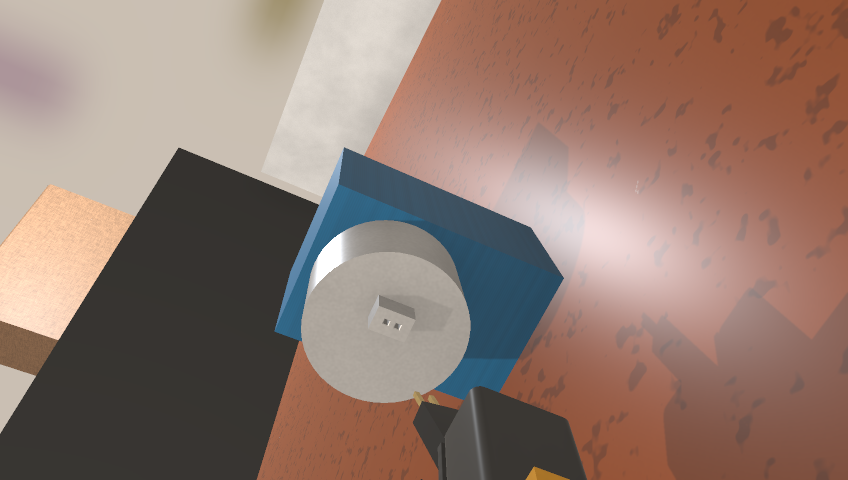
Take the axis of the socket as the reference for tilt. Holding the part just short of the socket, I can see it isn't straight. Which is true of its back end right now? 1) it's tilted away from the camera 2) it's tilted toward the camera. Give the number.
2
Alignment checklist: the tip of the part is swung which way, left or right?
left
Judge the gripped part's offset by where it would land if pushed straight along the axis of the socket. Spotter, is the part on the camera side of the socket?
Yes
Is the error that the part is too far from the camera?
No
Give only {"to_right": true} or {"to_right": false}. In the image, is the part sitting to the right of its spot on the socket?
{"to_right": true}
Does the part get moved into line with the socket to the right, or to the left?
left
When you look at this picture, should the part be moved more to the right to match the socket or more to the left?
left
